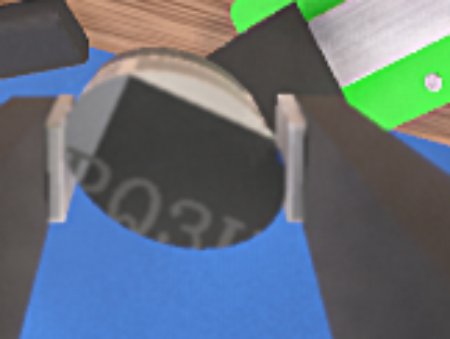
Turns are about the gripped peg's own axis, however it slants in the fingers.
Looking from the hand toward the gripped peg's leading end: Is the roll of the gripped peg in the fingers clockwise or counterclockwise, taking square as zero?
clockwise

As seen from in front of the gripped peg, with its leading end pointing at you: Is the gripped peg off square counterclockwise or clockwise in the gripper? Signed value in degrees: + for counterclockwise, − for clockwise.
24

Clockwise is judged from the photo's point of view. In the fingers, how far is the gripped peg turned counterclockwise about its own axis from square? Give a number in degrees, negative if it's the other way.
-24

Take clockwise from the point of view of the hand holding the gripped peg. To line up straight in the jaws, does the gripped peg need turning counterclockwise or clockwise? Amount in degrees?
24 deg counterclockwise
